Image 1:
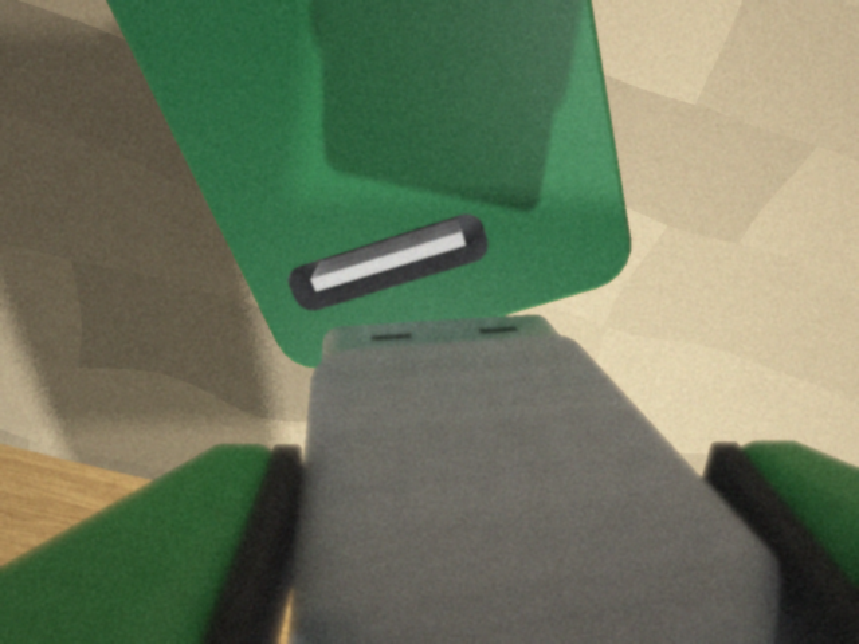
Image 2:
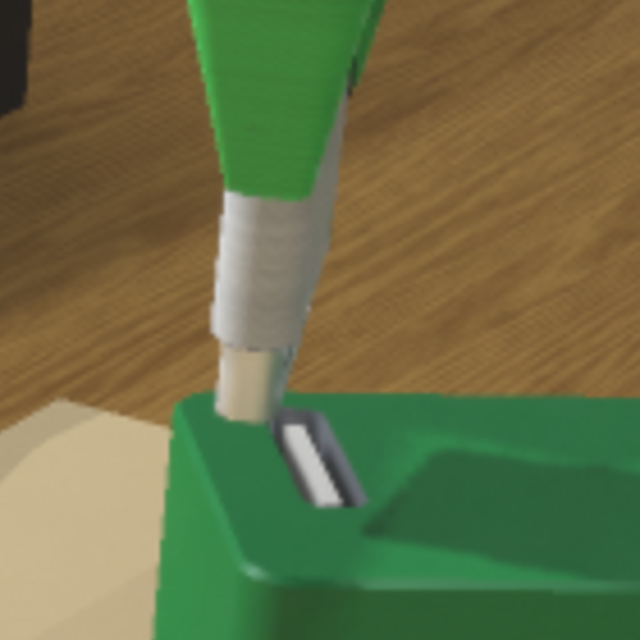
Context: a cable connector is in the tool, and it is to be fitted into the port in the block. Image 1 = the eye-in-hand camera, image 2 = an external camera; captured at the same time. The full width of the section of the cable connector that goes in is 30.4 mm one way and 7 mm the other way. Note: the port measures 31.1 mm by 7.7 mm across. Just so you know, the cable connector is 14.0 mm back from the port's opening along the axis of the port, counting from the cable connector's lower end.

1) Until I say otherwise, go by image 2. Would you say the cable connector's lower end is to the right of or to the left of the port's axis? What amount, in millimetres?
left, 7.0 mm
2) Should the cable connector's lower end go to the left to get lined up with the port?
no
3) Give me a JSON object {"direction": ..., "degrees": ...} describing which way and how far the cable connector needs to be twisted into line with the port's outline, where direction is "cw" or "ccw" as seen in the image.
{"direction": "ccw", "degrees": 18}
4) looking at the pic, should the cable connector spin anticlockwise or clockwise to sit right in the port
anticlockwise
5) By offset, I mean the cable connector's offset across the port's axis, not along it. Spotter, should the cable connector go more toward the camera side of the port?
No
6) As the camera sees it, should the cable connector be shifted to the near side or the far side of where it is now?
the far side
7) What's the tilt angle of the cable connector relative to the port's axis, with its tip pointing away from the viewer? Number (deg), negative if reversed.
8
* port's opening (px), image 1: (386, 264)
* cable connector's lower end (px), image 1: (439, 343)
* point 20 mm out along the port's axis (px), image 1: (377, 320)
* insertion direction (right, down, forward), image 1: [-0.01, -0.43, 0.90]
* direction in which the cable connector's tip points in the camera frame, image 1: [-0.15, -0.40, 0.90]
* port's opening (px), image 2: (313, 456)
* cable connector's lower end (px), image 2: (263, 360)
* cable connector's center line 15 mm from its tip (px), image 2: (276, 243)
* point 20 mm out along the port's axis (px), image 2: (330, 296)
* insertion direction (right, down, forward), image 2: [-0.04, 0.90, 0.44]
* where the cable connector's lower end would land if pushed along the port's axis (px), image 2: (251, 472)
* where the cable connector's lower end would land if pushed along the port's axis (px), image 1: (436, 301)
